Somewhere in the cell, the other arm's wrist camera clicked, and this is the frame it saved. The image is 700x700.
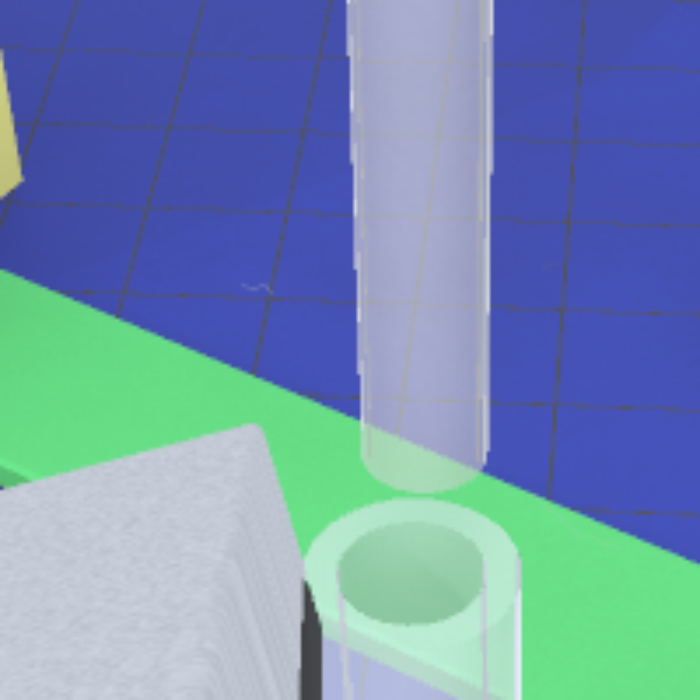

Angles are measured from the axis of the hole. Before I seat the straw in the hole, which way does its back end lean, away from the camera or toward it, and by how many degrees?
Away from the camera, by 2 degrees.
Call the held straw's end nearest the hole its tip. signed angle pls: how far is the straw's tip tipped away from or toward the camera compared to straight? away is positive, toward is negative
-2°
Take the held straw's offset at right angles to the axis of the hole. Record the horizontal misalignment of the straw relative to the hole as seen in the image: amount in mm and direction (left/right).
1.2 mm right
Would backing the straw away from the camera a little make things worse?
Yes
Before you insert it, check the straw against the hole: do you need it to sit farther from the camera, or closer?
Closer
